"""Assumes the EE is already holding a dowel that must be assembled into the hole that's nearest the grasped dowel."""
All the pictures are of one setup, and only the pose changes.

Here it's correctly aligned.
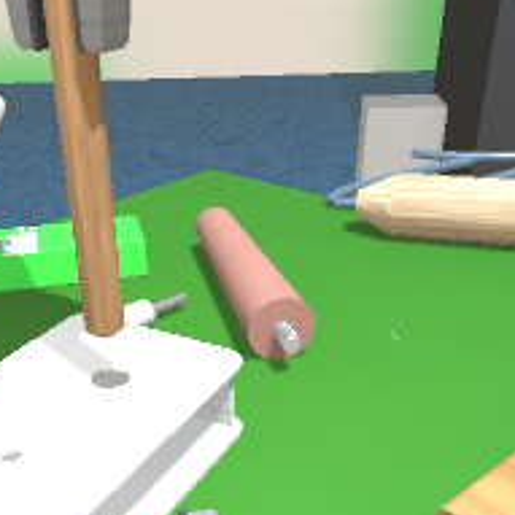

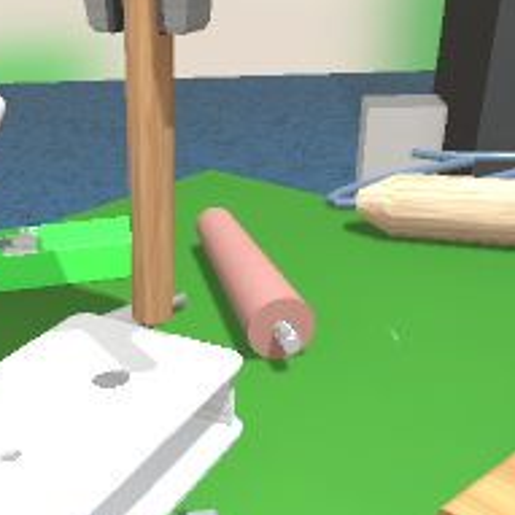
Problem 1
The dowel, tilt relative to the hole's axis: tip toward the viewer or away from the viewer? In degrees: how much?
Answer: 0°
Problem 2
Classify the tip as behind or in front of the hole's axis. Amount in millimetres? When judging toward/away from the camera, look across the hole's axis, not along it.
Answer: 1.9 mm in front
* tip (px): [152, 318]
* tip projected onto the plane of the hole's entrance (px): [157, 376]
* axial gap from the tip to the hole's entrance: 16.8 mm

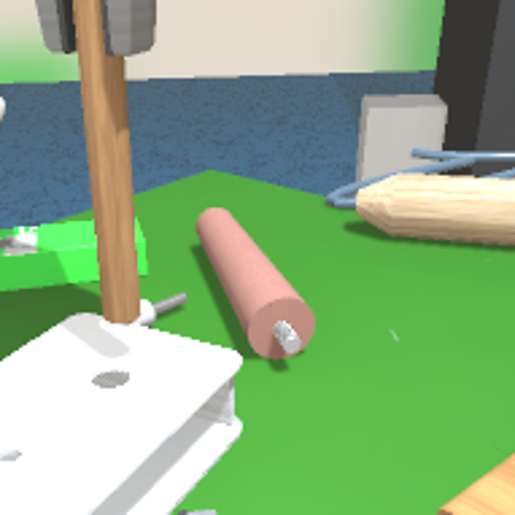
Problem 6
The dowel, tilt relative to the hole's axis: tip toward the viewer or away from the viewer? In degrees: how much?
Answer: 1° away
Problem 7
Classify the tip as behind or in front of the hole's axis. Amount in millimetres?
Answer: 8.7 mm behind
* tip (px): [122, 317]
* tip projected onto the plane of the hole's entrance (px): [126, 358]
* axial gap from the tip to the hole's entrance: 12.3 mm

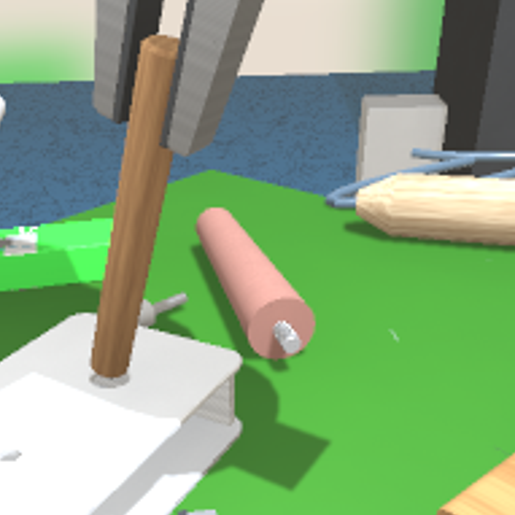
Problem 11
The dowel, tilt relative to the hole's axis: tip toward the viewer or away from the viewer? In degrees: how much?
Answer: 13° away
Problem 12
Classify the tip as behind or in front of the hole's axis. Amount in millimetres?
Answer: 0.1 mm in front
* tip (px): [108, 367]
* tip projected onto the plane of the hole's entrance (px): [110, 376]
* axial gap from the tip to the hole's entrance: 2.9 mm

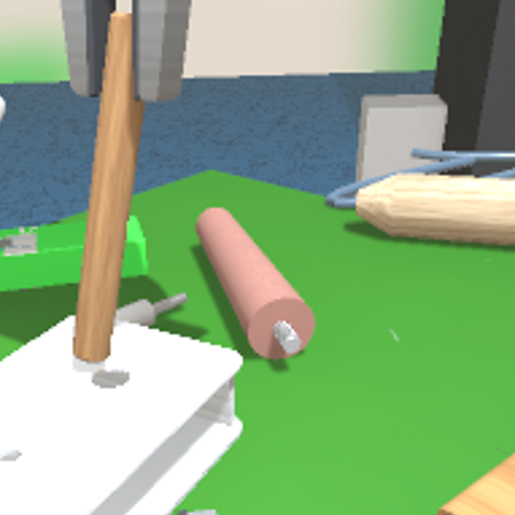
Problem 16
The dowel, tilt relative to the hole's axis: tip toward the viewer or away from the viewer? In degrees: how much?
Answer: 5° toward
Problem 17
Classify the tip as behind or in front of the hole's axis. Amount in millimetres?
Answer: 5.0 mm behind
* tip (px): [90, 356]
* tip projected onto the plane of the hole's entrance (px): [92, 369]
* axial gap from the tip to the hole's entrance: 4.0 mm

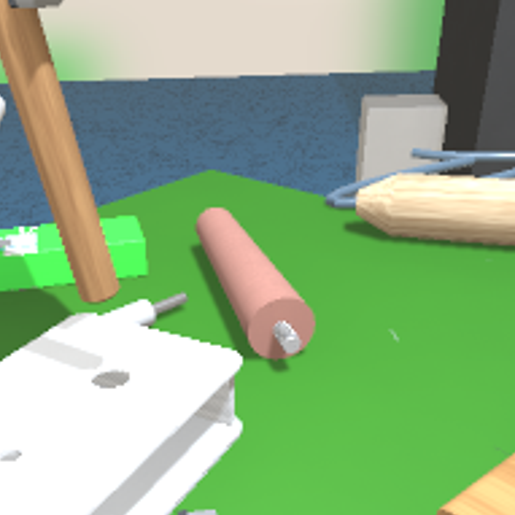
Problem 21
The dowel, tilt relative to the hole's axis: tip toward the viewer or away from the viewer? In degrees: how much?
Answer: 0°
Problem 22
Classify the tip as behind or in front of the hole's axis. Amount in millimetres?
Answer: 0.2 mm in front
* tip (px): [100, 295]
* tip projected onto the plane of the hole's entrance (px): [110, 376]
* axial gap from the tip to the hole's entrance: 23.5 mm
